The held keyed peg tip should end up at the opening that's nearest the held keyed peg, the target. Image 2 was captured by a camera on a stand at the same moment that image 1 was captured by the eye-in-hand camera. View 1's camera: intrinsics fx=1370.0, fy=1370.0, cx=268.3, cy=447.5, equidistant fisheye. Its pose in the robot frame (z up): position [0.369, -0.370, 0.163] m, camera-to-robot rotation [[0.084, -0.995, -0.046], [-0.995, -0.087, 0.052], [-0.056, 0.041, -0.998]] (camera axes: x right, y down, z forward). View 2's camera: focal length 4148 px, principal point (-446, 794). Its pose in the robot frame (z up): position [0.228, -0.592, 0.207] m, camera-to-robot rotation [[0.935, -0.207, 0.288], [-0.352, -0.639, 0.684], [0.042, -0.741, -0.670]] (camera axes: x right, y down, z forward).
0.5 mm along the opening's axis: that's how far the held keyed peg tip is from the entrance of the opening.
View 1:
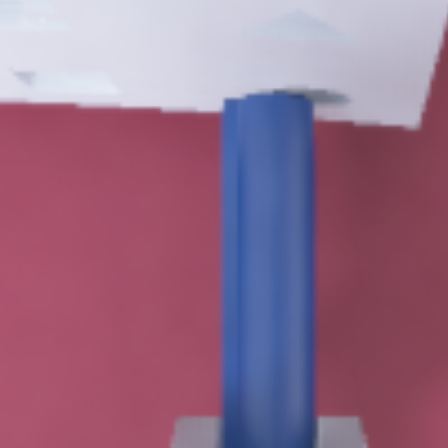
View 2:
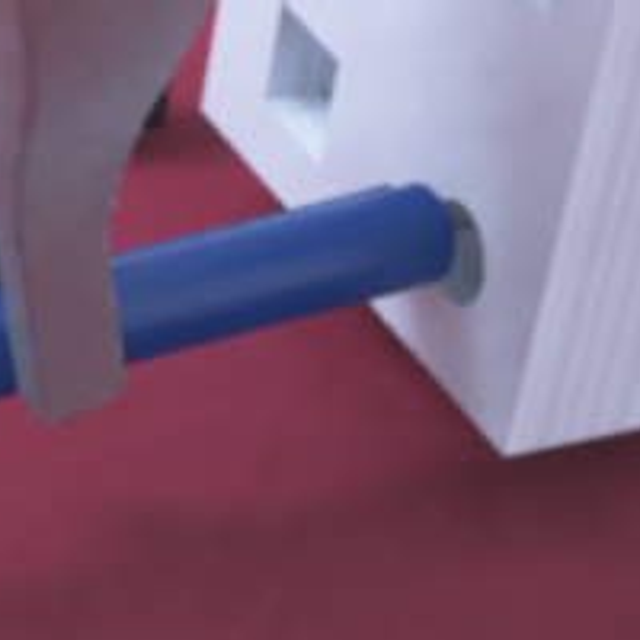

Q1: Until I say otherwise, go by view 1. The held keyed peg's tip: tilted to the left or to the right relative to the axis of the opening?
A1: Left
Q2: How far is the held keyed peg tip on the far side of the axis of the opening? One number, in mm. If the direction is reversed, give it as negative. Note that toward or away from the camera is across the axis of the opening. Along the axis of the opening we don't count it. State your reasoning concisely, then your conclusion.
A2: View 1: tip at (275, 99), opening at (310, 97)
View 2: tip at (427, 232), opening at (456, 252)
Let g be the gap along the axis, d the offset away from view 1's camera, and s the offset to the right in view 1
s ≈ -3.7 mm
In view 1 it looks 0.6 mm out along the axis: 0.98 g + 0.21 d = 0.6
In view 2 it looks -2.0 mm across the axis (down is positive): 0.74 d + 0.68 s = -2.0
Solving: g = 0.5 mm, d = 0.7 mm
So: 0.7
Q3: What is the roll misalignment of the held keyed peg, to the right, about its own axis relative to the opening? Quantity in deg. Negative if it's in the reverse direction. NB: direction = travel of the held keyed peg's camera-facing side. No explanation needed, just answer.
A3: 3
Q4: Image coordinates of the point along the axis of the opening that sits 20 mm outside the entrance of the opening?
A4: (294, 284)
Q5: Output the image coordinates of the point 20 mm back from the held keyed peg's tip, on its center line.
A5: (275, 287)
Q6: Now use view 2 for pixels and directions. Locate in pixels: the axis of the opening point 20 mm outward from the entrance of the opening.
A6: (233, 296)
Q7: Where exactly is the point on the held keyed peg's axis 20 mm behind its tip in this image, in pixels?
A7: (216, 287)
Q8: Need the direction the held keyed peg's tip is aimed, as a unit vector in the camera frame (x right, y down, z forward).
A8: [0.90, -0.26, 0.34]
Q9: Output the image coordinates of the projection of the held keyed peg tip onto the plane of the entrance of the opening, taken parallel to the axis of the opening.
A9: (432, 231)
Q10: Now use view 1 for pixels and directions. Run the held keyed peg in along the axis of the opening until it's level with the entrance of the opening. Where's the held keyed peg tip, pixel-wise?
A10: (275, 95)
